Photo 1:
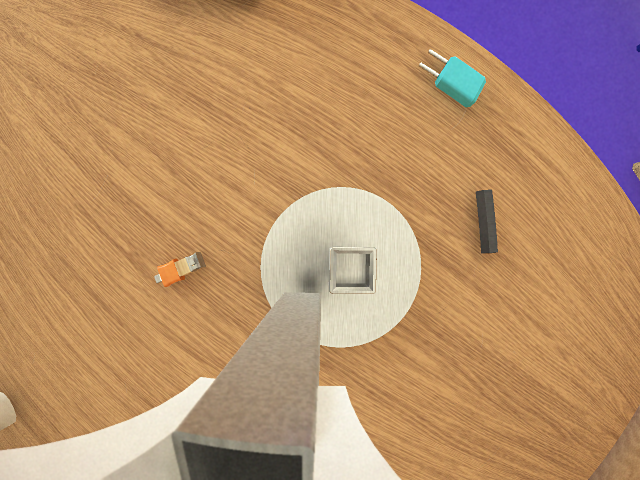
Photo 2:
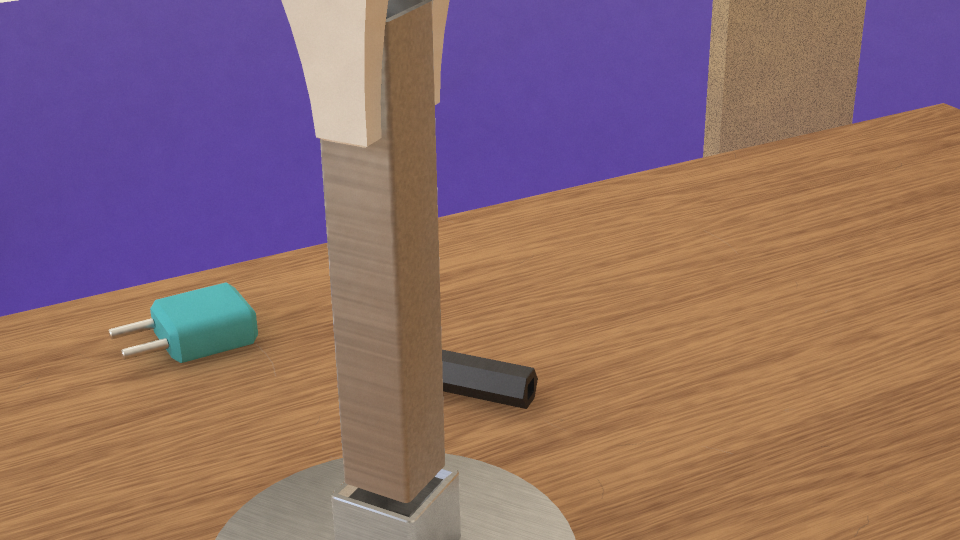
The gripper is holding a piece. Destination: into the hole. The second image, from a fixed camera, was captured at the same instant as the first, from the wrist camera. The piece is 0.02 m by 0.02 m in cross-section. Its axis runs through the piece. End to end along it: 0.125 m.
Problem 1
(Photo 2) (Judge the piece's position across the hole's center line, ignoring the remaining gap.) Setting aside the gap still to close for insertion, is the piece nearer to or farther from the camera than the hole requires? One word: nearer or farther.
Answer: nearer
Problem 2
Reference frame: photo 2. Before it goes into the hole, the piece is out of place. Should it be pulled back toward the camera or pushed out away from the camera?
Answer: Pushed out
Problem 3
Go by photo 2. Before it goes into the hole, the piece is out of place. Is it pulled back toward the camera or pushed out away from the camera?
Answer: Pulled back
